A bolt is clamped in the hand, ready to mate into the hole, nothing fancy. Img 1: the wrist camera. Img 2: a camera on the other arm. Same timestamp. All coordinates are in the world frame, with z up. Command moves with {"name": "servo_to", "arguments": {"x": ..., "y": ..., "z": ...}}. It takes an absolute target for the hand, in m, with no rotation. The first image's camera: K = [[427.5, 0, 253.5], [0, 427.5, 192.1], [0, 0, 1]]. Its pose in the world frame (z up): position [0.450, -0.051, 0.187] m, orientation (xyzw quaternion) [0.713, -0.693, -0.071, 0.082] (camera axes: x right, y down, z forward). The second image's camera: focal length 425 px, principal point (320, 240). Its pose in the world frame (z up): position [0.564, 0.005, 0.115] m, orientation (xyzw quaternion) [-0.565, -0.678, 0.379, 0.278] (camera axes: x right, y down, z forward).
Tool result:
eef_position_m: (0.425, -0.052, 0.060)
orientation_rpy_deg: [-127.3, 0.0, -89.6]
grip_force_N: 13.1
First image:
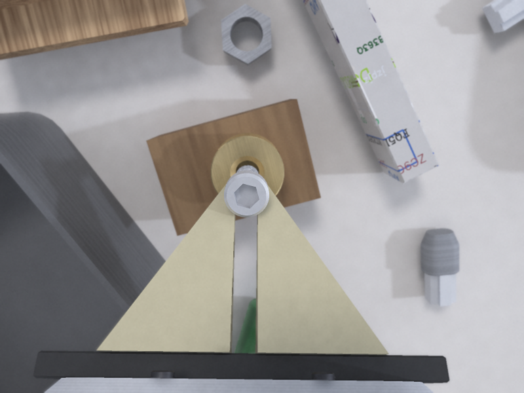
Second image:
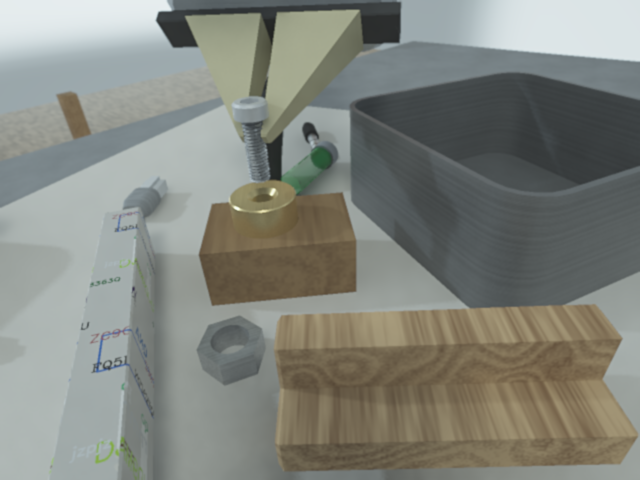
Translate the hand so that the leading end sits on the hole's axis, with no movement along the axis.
{"name": "servo_to", "arguments": {"x": 0.425, "y": -0.052, "z": 0.060}}
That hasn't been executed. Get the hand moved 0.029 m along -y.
{"name": "servo_to", "arguments": {"x": 0.425, "y": -0.081, "z": 0.060}}
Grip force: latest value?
13.1 N
